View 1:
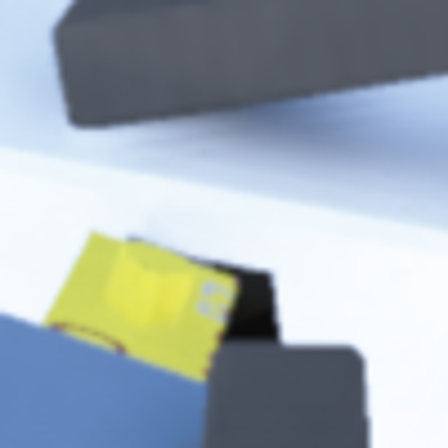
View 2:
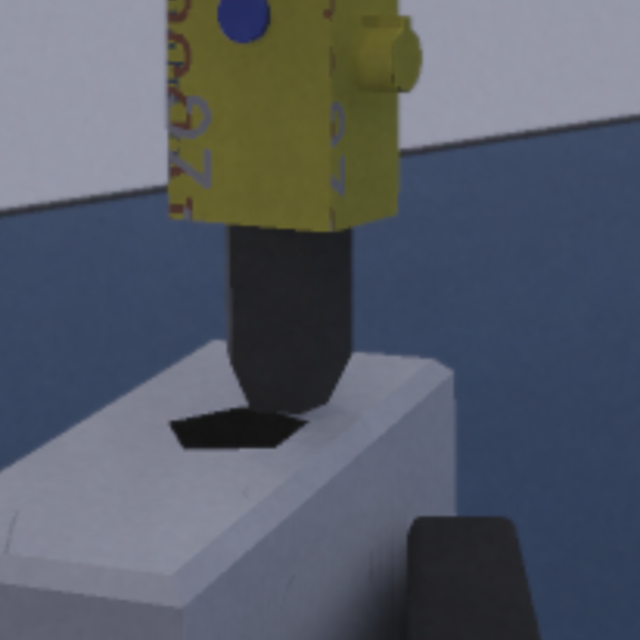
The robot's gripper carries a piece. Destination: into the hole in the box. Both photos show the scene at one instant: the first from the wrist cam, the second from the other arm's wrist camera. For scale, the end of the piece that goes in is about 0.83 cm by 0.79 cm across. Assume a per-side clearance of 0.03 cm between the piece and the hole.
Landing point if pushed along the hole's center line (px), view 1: (158, 284)
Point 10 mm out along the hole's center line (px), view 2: (230, 273)
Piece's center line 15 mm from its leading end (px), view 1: (124, 366)
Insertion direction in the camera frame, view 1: [0.00, -0.17, 0.99]
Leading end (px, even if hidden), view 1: (158, 287)
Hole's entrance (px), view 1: (216, 323)
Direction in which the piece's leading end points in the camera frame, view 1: [0.07, -0.16, 0.98]
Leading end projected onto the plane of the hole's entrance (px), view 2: (284, 413)
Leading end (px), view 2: (284, 404)
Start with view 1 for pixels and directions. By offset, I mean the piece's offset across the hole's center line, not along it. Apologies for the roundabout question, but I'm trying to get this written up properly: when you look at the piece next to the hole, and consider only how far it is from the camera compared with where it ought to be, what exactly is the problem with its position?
It's too close to the camera
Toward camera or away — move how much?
2 mm away from the camera.
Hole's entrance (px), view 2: (236, 429)
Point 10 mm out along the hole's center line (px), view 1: (210, 378)
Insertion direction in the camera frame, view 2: [0.02, 0.98, 0.19]
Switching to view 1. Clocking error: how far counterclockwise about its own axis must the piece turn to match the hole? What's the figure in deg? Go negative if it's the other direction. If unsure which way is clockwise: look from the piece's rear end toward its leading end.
8
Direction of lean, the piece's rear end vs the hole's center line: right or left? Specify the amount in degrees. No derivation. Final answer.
4° left
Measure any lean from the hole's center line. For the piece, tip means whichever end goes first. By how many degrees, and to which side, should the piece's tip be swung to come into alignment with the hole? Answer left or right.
4 degrees, left
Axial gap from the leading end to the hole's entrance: 1 mm
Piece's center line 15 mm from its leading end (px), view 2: (283, 171)
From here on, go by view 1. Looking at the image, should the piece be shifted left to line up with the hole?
No
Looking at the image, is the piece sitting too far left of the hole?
Yes
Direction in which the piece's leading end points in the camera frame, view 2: [0.00, 0.99, 0.12]
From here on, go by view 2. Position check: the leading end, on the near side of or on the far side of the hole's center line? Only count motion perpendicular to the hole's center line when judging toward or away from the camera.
Far side
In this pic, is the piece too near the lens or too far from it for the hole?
Too far
